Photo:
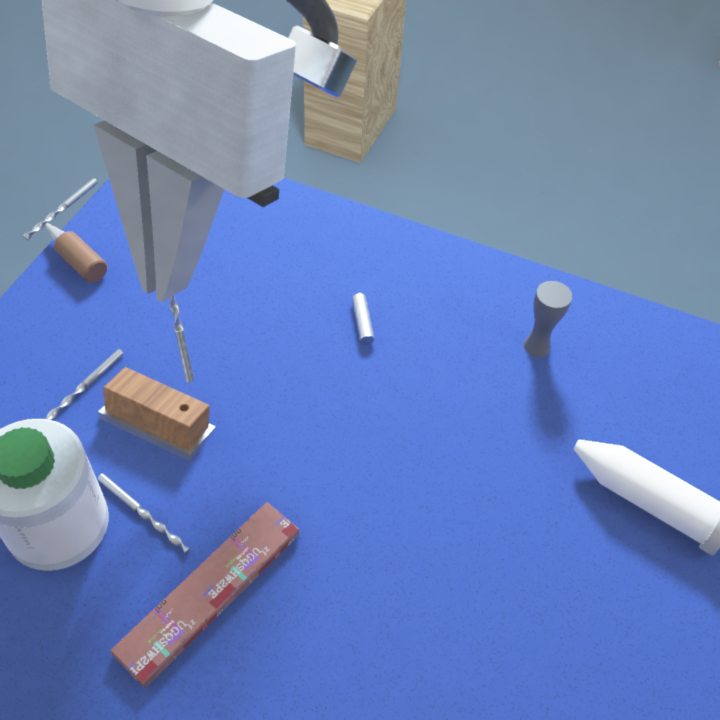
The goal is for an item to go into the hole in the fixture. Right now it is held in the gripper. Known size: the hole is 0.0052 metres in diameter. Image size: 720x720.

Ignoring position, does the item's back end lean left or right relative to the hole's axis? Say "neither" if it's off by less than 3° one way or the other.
left
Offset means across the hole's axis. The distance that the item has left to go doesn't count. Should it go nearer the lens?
No
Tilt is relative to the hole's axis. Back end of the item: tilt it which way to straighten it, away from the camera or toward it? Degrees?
Toward the camera, 17°
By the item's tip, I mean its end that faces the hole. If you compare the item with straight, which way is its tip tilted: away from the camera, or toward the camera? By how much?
Toward the camera, 17 degrees
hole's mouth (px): (184, 407)
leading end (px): (190, 380)
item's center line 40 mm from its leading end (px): (175, 313)
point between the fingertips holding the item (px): (164, 291)
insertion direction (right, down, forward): [-0.14, 0.73, 0.66]
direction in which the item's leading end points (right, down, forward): [0.11, 0.89, 0.45]
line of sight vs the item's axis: 64°
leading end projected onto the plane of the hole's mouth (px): (190, 412)
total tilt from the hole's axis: 21°
